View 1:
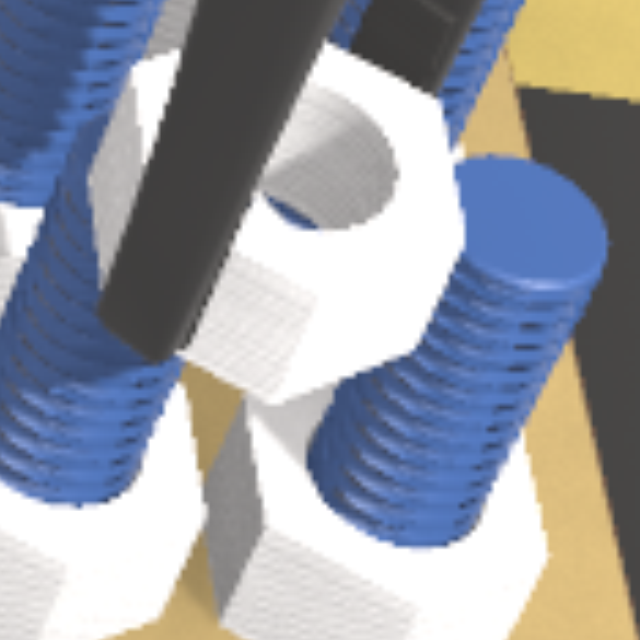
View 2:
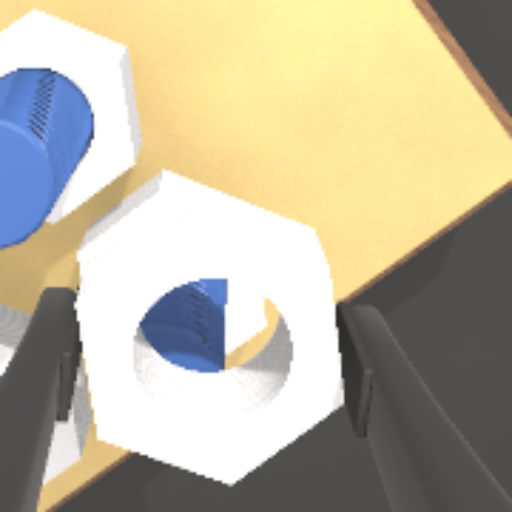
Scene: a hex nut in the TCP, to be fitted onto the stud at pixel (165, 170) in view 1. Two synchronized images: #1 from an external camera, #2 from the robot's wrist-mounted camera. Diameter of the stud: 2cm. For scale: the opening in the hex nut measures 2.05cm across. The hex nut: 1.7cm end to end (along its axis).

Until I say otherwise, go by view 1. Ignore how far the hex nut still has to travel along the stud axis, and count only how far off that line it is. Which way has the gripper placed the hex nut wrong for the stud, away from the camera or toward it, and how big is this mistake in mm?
Toward the camera, 10.7 mm.

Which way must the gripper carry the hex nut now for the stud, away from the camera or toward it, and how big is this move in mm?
Away from the camera, 10.7 mm.

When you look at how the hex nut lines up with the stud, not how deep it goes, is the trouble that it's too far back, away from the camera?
No

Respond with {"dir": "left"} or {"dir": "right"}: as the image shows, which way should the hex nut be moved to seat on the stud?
{"dir": "left"}

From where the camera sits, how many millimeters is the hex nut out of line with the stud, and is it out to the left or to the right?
11.6 mm, to the right

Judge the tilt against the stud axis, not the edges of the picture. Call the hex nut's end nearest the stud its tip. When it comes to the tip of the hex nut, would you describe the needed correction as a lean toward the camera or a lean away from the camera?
Toward

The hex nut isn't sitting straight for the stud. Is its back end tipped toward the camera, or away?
Toward

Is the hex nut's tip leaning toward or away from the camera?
It's leaning away from the camera.
